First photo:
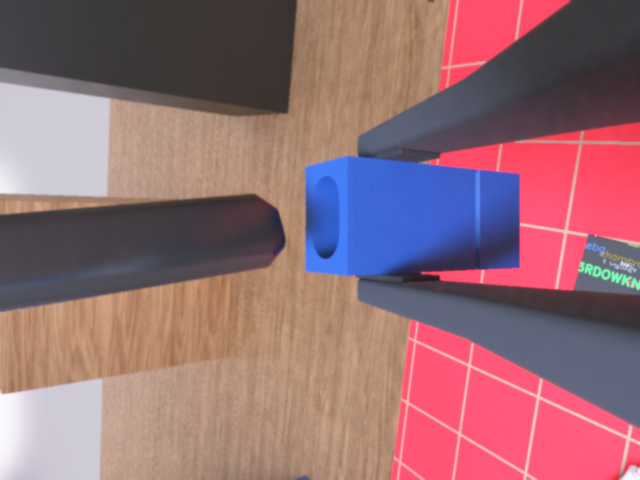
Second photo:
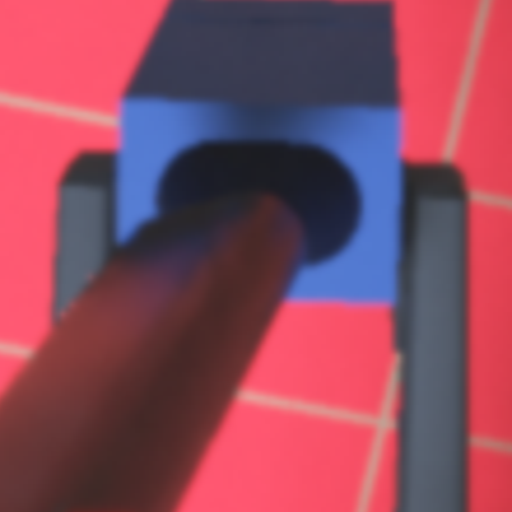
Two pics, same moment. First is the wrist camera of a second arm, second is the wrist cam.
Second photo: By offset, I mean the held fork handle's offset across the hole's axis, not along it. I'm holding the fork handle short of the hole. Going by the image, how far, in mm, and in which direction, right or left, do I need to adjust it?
2.4 mm, right
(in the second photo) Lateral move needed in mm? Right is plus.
2.4 mm
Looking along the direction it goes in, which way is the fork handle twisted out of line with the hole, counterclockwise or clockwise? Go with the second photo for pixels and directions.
It's twisted 19.5° counterclockwise out of line.
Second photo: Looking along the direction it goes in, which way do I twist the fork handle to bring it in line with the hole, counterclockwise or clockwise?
Twist it 19.5° clockwise.
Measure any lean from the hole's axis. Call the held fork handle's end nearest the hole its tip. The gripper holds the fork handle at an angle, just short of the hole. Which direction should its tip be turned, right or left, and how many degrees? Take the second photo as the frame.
Left, 6.9 degrees
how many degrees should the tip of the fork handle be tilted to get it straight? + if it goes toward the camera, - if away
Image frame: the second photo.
-1.7°
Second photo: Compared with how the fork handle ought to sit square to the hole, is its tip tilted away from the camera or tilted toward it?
Toward it
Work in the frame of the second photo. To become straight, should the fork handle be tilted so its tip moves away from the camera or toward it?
It should be tilted so its tip moves away from the camera.
